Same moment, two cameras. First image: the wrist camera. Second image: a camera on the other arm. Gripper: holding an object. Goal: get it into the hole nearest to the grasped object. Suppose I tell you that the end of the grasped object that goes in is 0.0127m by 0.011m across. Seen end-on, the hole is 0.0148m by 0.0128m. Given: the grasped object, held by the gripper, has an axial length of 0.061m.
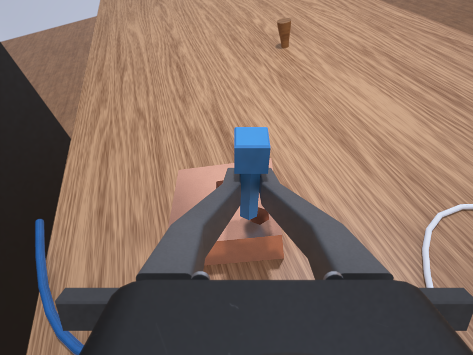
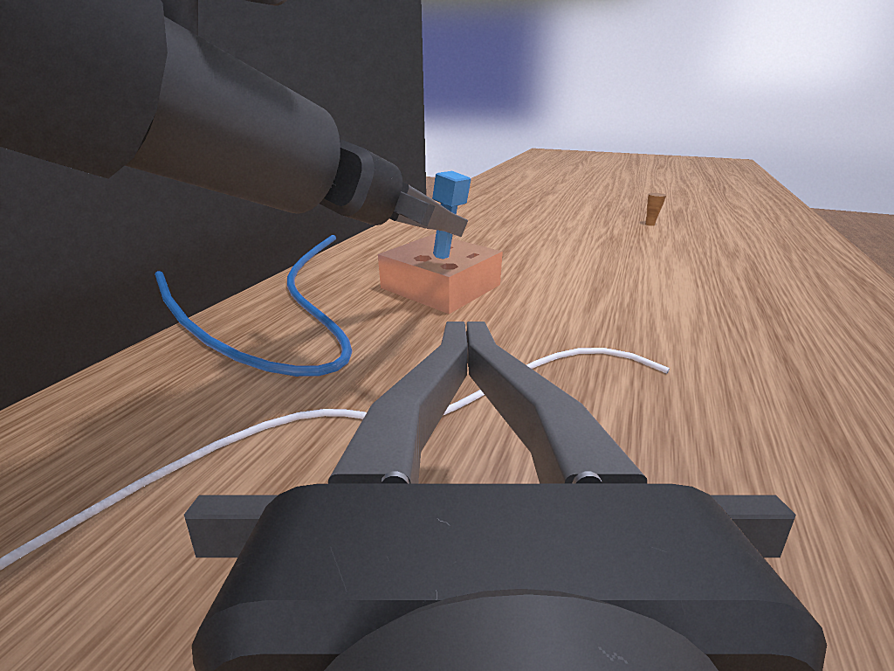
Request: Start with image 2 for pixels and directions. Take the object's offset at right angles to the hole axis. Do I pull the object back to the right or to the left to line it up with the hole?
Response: right
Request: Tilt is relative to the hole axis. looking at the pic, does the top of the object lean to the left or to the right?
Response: right
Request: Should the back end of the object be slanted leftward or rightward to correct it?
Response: It should be slanted leftward.
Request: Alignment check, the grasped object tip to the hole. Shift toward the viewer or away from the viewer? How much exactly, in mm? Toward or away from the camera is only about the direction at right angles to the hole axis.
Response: Toward, 2.2 mm
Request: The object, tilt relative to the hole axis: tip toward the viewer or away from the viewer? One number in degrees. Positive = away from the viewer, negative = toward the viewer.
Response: 4
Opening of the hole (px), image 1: (259, 215)
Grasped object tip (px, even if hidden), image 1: (248, 213)
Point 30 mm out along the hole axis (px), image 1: (254, 186)
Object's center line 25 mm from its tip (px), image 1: (249, 186)
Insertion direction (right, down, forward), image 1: [0.16, 0.68, 0.71]
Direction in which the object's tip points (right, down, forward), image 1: [0.00, 0.73, 0.69]
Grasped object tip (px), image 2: (440, 256)
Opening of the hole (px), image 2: (449, 266)
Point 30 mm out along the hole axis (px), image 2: (449, 228)
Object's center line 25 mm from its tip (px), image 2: (445, 225)
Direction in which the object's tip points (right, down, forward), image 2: [-0.15, 0.81, 0.56]
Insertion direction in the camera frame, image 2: [0.00, 0.86, 0.51]
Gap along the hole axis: 7.6 mm
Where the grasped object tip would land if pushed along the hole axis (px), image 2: (440, 265)
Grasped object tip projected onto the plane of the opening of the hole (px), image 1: (249, 219)
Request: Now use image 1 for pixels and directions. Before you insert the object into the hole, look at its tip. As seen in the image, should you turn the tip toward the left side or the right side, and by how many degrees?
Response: The right side, 10 degrees
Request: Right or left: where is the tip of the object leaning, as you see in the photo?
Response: left
